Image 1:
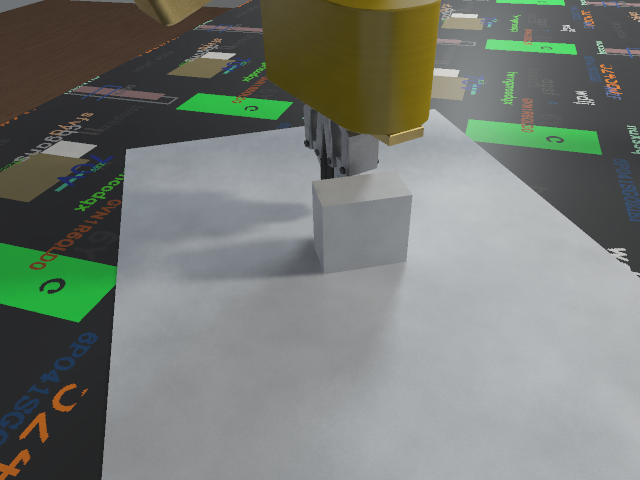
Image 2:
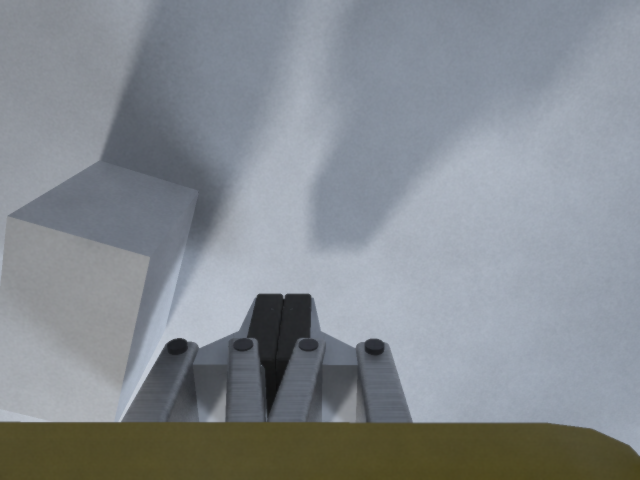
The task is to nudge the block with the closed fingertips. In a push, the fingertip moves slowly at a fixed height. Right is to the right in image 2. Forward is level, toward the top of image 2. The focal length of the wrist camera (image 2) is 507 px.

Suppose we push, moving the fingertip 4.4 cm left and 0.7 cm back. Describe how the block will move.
It slides, and turns clockwise by about 50° (seen from above).
